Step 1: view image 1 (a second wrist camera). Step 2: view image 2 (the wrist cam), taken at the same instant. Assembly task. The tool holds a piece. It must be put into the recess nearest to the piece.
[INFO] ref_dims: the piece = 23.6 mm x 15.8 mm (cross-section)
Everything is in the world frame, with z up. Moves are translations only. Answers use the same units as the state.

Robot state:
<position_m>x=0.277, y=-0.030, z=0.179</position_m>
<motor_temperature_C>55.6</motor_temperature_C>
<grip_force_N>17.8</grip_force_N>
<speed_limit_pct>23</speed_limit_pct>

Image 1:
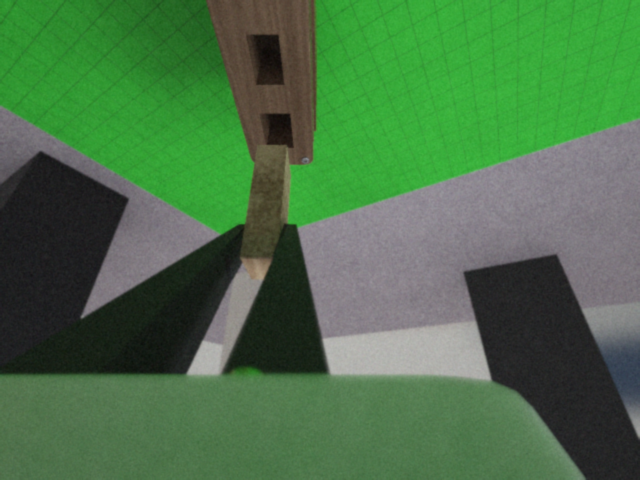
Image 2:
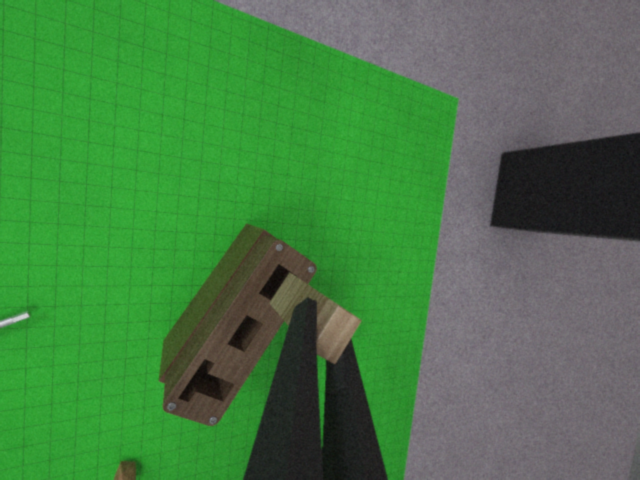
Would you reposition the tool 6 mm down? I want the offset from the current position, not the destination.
x=0.000, y=0.000, z=-0.006
